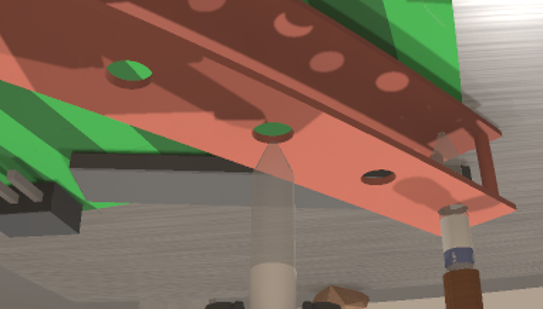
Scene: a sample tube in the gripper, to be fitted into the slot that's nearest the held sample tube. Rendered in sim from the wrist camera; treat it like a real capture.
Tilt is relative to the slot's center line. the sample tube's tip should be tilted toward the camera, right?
yes
